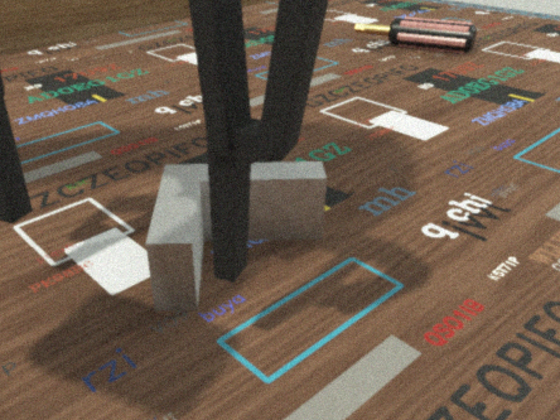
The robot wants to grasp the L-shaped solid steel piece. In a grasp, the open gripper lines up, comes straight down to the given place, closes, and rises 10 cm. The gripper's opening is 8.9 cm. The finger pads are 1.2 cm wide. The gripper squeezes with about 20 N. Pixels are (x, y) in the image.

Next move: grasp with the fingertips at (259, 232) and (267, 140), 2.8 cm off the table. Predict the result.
It's held firmly, and lifts cleanly.
